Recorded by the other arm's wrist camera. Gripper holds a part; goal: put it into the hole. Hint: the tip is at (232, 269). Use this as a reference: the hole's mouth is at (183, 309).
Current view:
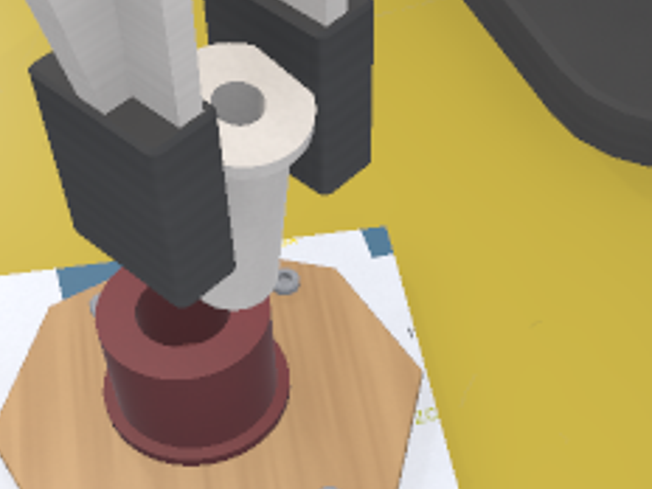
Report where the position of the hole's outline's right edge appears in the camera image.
(230, 302)

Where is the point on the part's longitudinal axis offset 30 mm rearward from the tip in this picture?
(237, 116)

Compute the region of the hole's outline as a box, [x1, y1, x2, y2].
[134, 272, 231, 347]

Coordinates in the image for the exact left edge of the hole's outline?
(135, 316)

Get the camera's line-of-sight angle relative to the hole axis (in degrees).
40 degrees

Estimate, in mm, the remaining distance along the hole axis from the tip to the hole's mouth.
18 mm

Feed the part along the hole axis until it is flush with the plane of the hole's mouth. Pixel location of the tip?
(243, 355)

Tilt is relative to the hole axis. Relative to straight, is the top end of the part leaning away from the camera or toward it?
It leans 10 degrees toward the camera.

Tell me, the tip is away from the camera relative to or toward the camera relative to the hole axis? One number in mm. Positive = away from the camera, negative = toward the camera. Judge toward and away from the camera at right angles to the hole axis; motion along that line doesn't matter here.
-10

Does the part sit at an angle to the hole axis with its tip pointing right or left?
Left

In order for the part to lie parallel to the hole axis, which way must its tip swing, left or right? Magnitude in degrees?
Right, 5 degrees

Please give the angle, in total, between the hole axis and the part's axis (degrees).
11 degrees
